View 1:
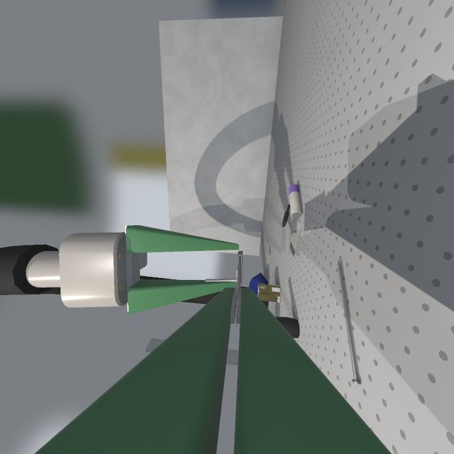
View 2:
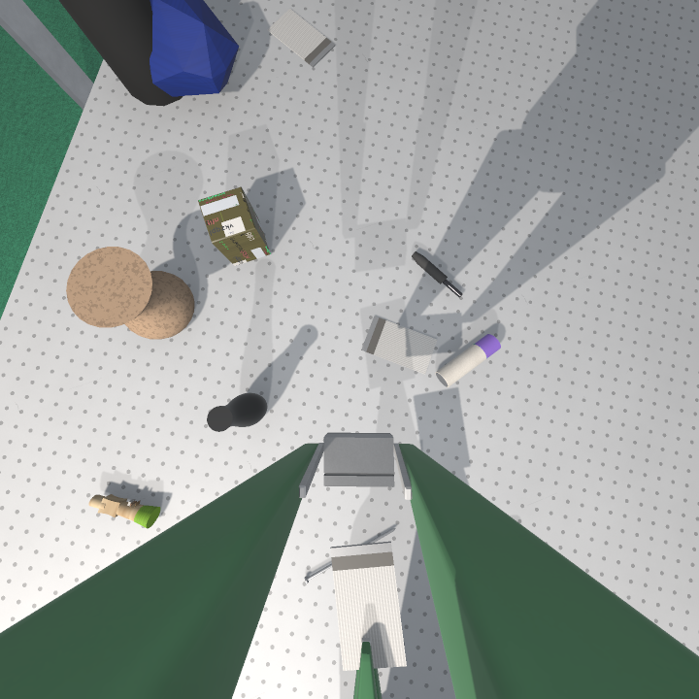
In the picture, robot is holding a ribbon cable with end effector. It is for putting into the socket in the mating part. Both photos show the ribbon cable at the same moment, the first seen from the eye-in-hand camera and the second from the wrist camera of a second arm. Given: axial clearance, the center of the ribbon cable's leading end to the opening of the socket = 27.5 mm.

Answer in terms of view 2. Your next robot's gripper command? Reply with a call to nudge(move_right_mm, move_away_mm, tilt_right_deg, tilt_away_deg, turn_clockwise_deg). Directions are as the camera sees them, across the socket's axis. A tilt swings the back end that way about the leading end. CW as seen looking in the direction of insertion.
nudge(-0.5, -0.4, -6, 1, 0)
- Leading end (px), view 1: (240, 276)
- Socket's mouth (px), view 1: (240, 269)
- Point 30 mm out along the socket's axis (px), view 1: (239, 277)
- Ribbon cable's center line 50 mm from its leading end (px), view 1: (237, 291)
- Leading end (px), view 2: (360, 544)
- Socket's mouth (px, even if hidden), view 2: (359, 484)
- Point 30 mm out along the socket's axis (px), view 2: (359, 550)
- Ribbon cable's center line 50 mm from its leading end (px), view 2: (374, 661)
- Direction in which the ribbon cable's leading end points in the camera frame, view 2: [-0.12, -0.99, 0.10]
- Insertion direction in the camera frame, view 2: [-0.01, -1.00, 0.08]
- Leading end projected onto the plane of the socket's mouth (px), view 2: (360, 484)
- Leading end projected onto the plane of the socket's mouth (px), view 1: (240, 268)
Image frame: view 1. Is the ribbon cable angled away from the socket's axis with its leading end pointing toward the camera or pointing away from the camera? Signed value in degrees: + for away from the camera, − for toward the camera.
6.3
